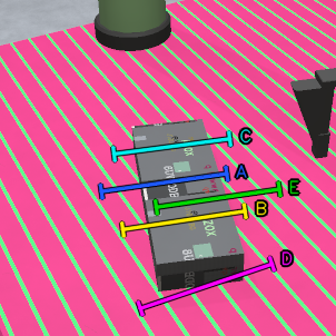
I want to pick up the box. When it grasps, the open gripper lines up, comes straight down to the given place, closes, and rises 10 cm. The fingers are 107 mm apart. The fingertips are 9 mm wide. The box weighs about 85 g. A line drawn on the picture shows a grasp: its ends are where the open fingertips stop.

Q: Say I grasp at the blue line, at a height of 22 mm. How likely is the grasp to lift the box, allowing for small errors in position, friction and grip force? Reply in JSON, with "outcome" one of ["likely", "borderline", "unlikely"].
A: {"outcome": "likely"}
